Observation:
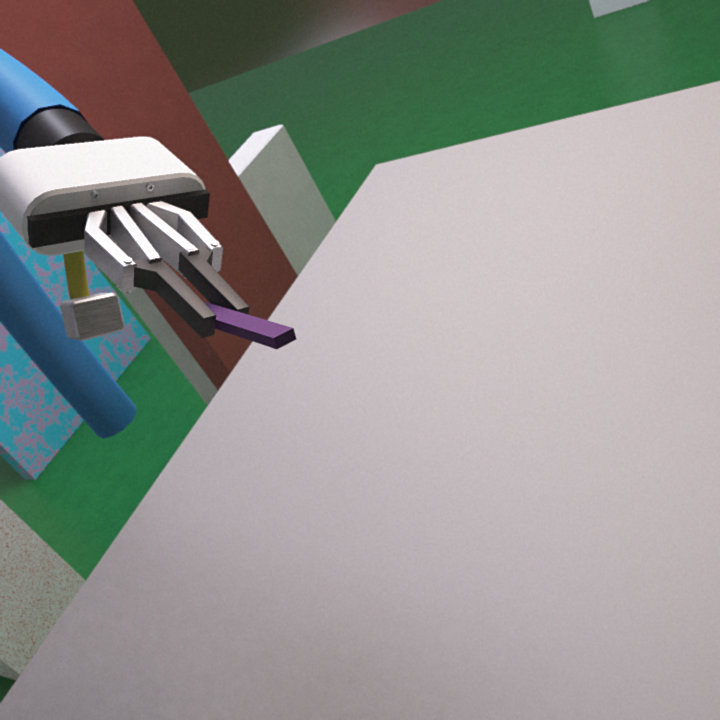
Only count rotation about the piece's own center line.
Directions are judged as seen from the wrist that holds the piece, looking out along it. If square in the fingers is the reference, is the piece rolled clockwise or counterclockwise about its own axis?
clockwise
